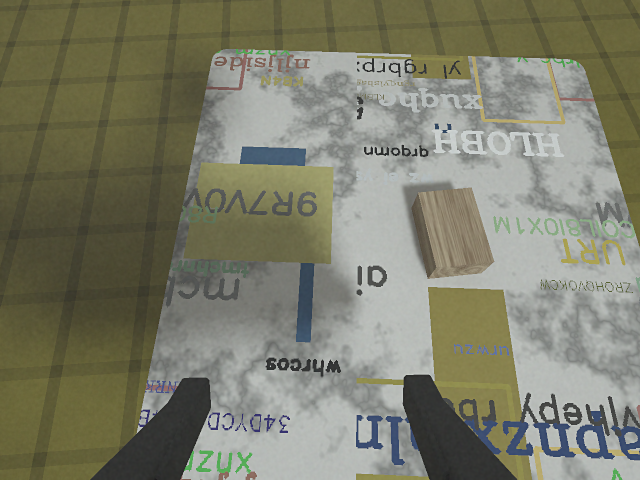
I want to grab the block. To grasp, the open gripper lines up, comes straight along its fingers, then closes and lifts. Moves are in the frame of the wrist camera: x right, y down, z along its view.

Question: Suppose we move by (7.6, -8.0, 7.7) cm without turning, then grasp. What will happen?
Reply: The fingers miss it, and close on air.

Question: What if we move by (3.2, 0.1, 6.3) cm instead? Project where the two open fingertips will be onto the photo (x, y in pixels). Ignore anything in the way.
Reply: (308, 346) and (440, 344)

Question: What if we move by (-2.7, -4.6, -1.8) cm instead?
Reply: (103, 262) and (324, 260)

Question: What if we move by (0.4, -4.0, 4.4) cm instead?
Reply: (246, 268) and (392, 267)

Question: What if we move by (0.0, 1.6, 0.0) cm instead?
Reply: (210, 441) and (402, 438)

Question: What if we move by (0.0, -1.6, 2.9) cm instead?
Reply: (229, 327) and (388, 325)

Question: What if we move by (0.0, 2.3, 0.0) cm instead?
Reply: (210, 459) and (402, 456)

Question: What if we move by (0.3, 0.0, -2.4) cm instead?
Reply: (199, 425) and (431, 421)

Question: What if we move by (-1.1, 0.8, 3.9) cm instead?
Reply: (209, 377) and (358, 375)
